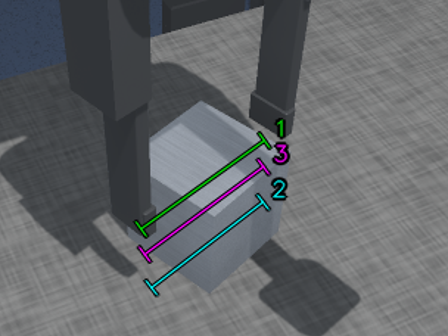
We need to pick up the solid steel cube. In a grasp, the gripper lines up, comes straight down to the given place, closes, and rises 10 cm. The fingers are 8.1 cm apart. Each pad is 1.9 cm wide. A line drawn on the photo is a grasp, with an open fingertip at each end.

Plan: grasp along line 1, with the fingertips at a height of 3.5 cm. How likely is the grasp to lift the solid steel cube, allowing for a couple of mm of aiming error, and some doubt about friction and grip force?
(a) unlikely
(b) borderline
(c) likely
c
